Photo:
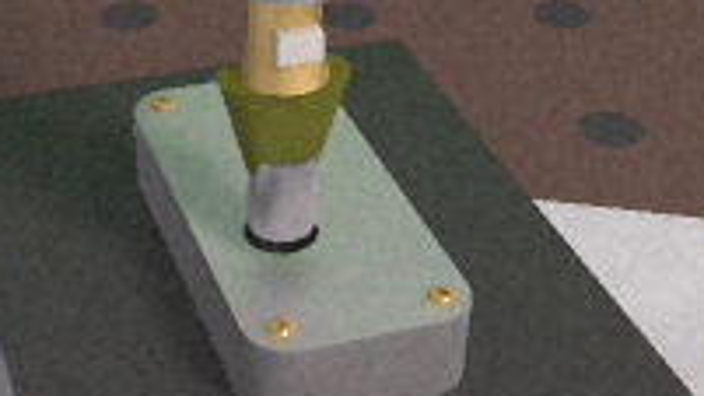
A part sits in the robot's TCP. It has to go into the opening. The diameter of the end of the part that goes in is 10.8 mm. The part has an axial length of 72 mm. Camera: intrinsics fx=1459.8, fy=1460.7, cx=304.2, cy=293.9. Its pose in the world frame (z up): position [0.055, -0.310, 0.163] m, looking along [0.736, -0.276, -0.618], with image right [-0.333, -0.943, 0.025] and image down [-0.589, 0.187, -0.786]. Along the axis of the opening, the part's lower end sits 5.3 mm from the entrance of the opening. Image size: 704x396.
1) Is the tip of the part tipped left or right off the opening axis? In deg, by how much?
Left, 0.1 degrees
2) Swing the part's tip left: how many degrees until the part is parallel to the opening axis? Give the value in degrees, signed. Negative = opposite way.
-0.1
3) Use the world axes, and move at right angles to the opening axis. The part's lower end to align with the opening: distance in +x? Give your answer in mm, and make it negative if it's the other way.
4.8
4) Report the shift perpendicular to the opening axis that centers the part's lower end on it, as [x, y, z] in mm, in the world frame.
[4.8, -1.6, 0.0]
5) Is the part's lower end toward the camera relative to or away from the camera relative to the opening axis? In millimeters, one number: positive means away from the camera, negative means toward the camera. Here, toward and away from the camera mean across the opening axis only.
-5.1
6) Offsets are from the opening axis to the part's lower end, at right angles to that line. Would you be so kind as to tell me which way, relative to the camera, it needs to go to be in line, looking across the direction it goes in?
Away from the camera
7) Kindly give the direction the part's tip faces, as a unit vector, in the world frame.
[0.00, 0.00, -1.00]
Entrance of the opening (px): [280, 231]
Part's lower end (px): [281, 223]
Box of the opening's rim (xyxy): [245, 211, 315, 252]
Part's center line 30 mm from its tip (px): [284, 56]
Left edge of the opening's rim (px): [245, 230]
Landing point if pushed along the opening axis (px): [280, 249]
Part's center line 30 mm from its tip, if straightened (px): [284, 56]
